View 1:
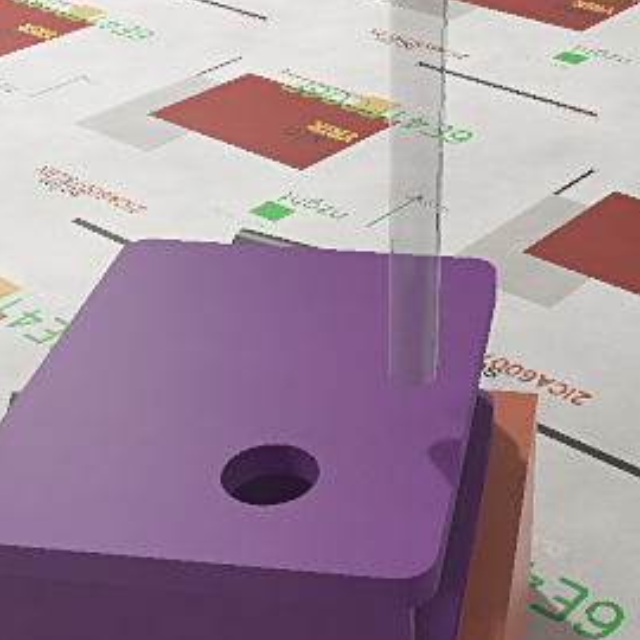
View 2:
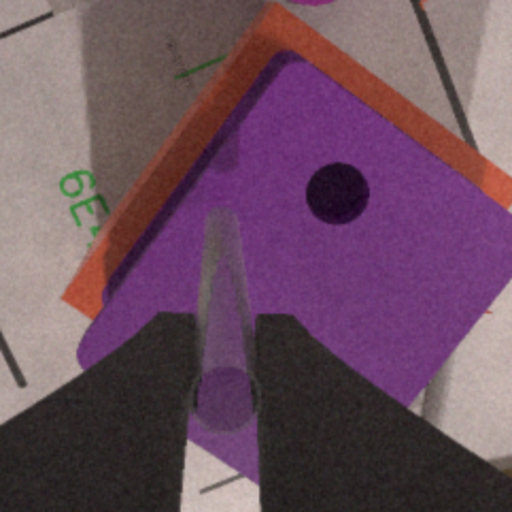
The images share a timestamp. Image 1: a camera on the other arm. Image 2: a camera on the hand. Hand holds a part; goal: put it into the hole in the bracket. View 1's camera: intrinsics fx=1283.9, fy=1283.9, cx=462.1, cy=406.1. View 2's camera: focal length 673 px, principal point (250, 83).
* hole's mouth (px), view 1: (270, 473)
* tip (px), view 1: (413, 371)
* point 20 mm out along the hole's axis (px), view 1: (257, 362)
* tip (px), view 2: (221, 223)
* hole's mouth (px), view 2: (337, 193)
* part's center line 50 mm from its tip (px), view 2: (223, 296)
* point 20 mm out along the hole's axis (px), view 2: (352, 223)
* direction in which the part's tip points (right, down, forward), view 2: [-0.05, -0.01, 1.00]
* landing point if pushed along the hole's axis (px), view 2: (222, 212)
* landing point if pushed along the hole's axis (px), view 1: (414, 408)
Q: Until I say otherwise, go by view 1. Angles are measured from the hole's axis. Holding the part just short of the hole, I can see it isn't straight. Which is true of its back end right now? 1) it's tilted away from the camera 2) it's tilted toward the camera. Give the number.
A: 2
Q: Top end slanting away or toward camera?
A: toward
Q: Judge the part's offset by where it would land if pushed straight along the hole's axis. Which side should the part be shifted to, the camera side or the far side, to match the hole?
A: The camera side, 14 mm.
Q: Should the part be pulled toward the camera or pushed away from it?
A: pulled
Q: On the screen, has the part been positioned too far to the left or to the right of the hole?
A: It has been positioned too far to the right.
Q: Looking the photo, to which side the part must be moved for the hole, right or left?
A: Left
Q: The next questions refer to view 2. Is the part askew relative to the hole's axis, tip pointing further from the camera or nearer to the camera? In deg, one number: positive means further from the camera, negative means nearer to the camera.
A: 7
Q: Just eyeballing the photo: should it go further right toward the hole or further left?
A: It should go further right.
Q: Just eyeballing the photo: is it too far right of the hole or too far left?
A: It's too far left.
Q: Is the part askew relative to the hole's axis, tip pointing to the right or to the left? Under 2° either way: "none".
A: left
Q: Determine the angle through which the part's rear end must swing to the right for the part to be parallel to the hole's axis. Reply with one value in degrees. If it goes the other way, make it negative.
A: -3
